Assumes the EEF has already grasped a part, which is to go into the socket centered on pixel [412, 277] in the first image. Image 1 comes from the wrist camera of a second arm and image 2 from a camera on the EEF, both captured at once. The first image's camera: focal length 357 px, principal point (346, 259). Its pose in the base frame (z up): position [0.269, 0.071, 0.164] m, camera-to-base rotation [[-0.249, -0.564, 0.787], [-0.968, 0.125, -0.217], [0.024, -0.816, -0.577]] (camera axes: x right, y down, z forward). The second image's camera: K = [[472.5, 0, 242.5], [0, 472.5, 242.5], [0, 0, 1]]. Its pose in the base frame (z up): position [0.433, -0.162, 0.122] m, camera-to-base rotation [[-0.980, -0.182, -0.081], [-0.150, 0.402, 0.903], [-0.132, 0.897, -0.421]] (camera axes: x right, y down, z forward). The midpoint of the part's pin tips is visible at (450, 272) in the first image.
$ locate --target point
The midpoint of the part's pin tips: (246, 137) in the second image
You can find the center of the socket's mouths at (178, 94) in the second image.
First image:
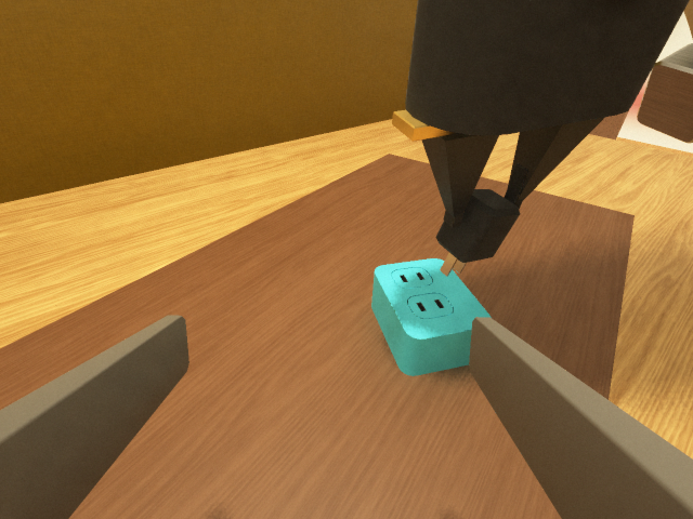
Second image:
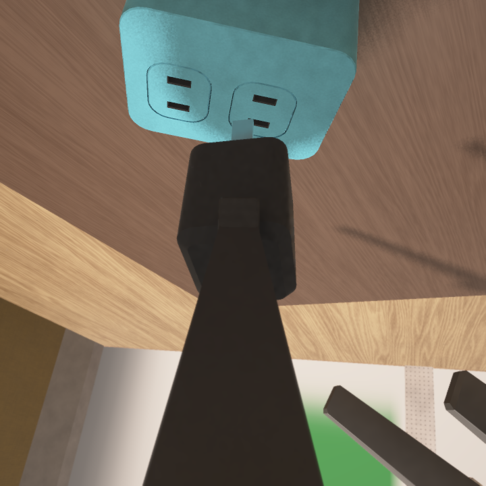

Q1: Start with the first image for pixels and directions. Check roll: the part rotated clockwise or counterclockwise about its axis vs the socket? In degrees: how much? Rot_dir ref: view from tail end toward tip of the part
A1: counterclockwise, 19 degrees
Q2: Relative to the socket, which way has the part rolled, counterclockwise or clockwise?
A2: counterclockwise
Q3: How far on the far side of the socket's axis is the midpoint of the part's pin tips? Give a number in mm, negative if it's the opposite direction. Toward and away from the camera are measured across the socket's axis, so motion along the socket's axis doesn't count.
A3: -15.2
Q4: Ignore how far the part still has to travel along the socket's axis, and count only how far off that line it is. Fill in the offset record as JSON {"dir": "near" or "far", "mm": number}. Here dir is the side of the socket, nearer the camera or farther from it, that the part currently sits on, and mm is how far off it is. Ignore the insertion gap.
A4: {"dir": "near", "mm": 15.2}
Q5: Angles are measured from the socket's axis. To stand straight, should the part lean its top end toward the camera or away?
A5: toward
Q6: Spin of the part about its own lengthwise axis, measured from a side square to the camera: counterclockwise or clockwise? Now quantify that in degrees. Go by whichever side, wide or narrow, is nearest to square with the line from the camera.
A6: clockwise, 28 degrees
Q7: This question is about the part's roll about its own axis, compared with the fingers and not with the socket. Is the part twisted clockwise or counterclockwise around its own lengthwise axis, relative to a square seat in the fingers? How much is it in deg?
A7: counterclockwise, 10 degrees
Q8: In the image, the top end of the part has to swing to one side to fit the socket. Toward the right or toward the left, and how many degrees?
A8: Toward the left, 14°
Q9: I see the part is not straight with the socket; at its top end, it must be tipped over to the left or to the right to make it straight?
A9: It must be tipped to the left.
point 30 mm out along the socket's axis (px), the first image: (417, 242)
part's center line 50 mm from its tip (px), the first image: (489, 202)
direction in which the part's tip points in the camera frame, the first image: [-0.27, 0.79, 0.55]
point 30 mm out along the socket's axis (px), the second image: (161, 164)
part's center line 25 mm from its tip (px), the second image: (243, 193)
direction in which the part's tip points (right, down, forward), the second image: [0.04, -0.78, 0.62]
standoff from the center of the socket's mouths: 21.6 mm
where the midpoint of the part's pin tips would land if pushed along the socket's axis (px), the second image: (254, 85)
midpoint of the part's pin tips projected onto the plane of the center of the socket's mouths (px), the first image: (443, 297)
